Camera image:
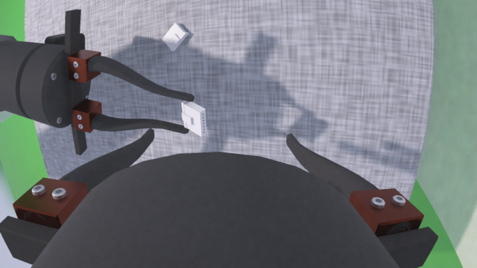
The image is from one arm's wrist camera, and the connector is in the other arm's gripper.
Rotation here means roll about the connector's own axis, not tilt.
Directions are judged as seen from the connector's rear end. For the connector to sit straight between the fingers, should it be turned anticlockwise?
yes

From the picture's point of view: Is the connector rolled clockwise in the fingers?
no
